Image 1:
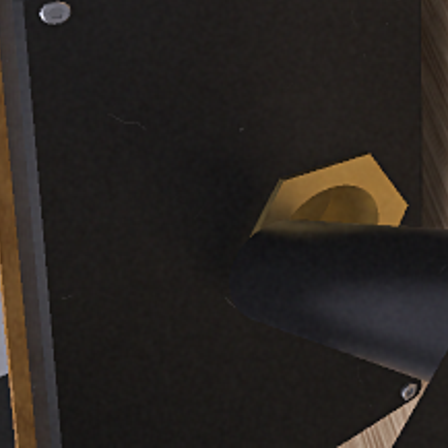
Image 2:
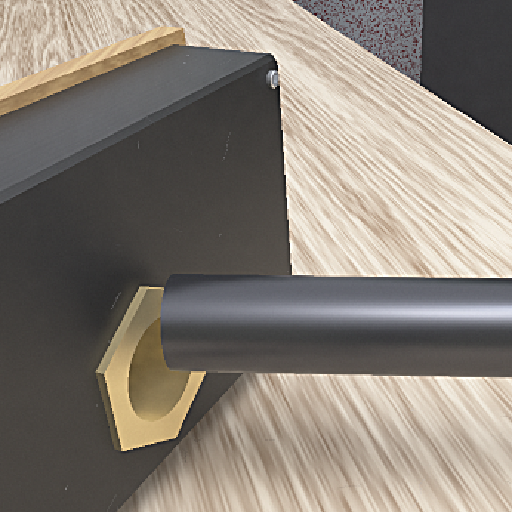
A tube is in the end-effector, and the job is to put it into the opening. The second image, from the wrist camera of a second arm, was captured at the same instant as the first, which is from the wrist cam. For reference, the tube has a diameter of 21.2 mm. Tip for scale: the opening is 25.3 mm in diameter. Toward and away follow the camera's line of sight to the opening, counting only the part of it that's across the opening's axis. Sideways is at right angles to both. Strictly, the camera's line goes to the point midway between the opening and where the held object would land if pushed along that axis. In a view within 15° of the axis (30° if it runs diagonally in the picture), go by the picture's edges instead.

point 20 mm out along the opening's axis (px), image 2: [238, 387]

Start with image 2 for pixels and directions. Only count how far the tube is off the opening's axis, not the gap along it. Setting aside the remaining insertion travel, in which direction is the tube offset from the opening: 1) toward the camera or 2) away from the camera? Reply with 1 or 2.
1

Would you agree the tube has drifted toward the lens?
Yes
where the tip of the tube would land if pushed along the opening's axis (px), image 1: [272, 259]
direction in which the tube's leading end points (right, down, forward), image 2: [-1.00, -0.02, 0.05]
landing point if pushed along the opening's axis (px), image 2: [153, 317]

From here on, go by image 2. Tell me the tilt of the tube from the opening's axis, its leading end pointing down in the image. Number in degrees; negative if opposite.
+13

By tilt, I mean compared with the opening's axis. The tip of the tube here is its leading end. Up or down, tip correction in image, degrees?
Up 13°
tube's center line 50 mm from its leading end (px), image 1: [385, 289]
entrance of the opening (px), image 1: [330, 235]
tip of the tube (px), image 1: [281, 269]

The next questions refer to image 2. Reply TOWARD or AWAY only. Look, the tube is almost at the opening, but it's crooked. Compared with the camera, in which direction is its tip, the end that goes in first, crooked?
TOWARD

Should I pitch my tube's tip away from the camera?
Yes.
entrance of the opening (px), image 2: [162, 367]
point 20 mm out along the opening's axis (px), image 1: [369, 270]
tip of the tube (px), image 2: [174, 322]
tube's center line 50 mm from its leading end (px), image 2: [405, 326]

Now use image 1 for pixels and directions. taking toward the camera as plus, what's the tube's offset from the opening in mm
+7 mm

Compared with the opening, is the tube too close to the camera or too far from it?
Too close
